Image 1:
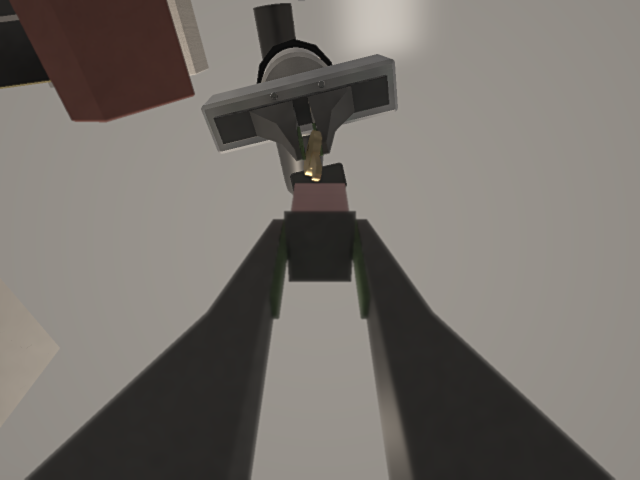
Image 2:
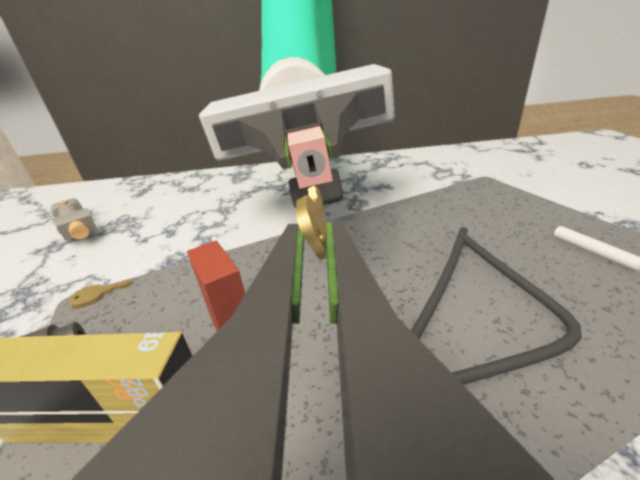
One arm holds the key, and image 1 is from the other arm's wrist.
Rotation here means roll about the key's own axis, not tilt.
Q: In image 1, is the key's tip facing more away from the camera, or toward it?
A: Toward
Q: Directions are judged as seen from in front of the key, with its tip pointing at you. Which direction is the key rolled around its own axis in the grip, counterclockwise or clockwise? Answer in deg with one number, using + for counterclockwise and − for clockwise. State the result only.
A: -27
